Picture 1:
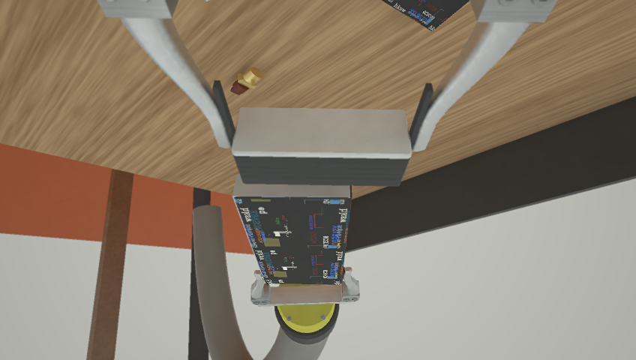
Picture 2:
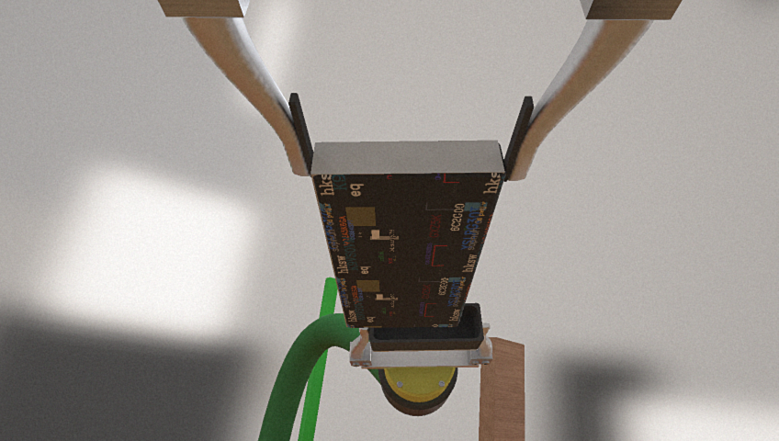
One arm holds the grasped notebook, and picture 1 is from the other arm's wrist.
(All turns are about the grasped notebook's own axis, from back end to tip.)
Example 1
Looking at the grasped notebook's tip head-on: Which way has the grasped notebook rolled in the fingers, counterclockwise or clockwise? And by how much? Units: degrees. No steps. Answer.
3° clockwise
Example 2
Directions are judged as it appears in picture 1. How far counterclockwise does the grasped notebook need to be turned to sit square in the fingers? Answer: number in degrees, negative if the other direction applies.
3
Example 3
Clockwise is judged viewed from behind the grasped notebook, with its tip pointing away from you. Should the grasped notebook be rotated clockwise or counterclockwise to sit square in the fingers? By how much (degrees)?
3° clockwise
